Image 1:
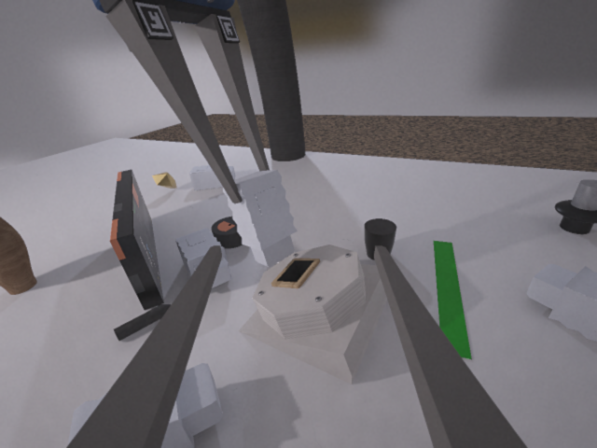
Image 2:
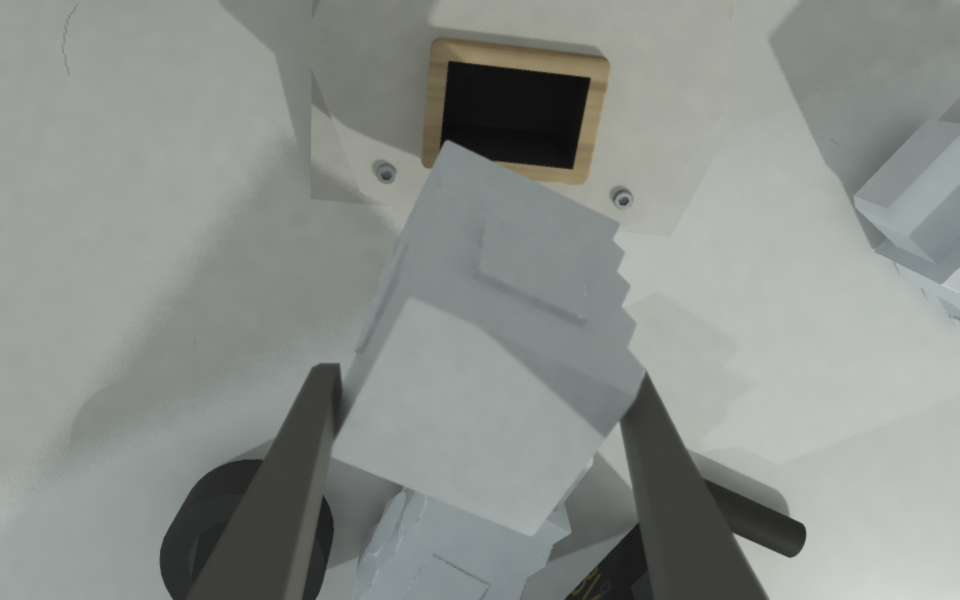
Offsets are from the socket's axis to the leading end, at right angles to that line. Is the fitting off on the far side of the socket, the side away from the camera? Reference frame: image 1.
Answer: Yes

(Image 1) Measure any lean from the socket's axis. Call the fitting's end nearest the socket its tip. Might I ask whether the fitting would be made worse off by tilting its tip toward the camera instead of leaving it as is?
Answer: Yes

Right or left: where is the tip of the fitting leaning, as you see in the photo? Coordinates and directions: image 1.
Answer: left

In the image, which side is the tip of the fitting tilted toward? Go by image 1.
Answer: Left

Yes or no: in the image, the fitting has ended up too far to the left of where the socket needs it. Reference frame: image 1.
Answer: Yes

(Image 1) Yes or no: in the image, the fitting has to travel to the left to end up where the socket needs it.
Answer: No

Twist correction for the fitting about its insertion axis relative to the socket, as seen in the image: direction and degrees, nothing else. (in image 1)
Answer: counterclockwise 19°

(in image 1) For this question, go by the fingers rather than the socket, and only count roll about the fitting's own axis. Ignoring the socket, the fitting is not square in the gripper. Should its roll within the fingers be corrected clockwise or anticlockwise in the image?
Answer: Anticlockwise

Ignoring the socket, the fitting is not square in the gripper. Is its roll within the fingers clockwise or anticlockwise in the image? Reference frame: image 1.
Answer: Clockwise
